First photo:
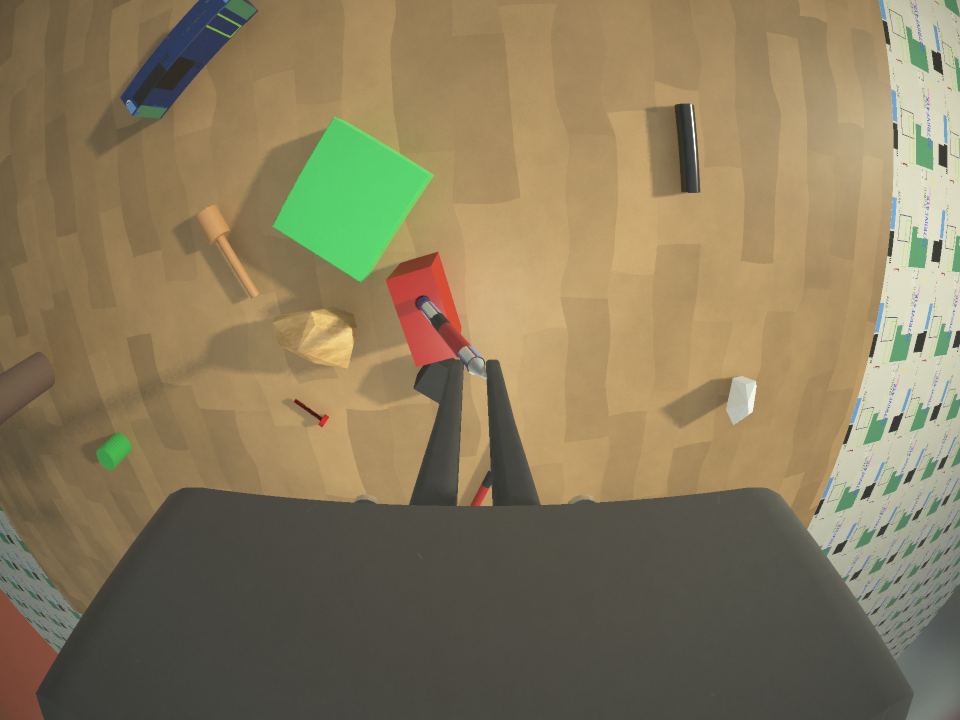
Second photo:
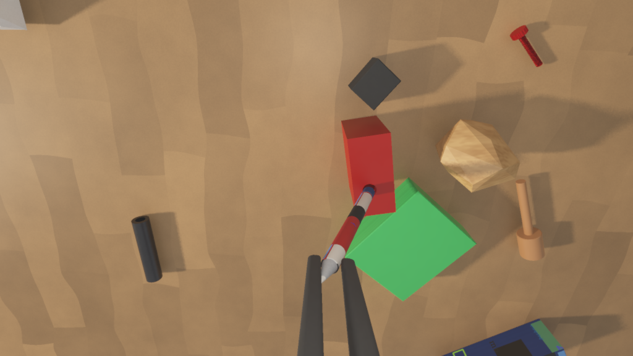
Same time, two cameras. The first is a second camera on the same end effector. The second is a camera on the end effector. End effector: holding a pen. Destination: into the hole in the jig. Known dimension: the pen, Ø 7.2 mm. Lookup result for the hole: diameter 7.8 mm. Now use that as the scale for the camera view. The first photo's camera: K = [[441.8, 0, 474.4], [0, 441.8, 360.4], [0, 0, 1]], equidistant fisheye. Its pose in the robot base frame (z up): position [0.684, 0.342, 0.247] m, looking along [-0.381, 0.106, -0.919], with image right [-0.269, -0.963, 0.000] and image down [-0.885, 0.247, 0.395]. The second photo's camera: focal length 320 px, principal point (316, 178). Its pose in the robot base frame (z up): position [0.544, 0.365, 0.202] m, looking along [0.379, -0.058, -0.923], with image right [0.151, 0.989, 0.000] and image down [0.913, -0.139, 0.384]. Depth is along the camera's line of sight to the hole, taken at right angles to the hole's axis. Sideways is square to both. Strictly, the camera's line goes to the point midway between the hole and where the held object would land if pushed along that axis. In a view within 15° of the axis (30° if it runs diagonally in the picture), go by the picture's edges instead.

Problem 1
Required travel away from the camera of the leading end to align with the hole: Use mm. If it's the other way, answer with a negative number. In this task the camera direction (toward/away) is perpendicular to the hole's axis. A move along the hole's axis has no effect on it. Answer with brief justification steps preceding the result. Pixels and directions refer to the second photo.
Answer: The second photo: leading end at (369, 191), hole at (369, 190)
The first photo: leading end at (423, 302), hole at (422, 303)
Let g be the gap along the axis, d the offset away from the second photo's camera, and s the offset to the right in the second photo
s ≈ -0.5 mm
In the second photo it looks 0.7 mm out along the axis: 0.44 g + 0.9 d = 0.7
In the first photo it looks -0.3 mm out along the axis: 0.29 g - 0.59 d + 0.75 s = -0.3
Solving: g = 0.9 mm, d = 0.3 mm
Answer: -0.3
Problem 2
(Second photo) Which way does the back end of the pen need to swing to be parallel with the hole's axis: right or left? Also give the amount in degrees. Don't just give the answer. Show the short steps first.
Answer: Leading end at (369, 191)
50 mm back along its center line: (349, 228)
If it were straight, that would be at (385, 237)
The difference has a component of 30.6 px left
At about 2.15 px/mm, that's 30.6 / 2.15 = 14.2 mm
Its back end leans asin(14.2 / 50) = 16° that way, so its leading end points right
Answer: Right, 16°
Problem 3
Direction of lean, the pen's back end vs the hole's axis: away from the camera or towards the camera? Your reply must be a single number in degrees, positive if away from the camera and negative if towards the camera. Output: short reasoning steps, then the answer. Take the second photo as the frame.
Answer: Leading end at (369, 191)
50 mm back along its center line: (349, 228)
If it were straight, that would be at (385, 237)
The difference has a component of 16.3 px towards the camera
At about 1.83 px/mm, that's 16.3 / 1.83 = 8.9 mm
Its back end leans asin(8.9 / 50) = 10° that way, so its leading end points away from the camera
Answer: -10
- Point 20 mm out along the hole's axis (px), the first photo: (418, 314)
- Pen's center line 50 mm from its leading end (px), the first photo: (450, 335)
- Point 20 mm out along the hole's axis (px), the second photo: (375, 205)
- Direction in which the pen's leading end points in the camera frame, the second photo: [0.33, -0.30, 0.89]
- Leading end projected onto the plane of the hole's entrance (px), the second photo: (368, 191)
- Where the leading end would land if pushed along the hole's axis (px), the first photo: (423, 302)
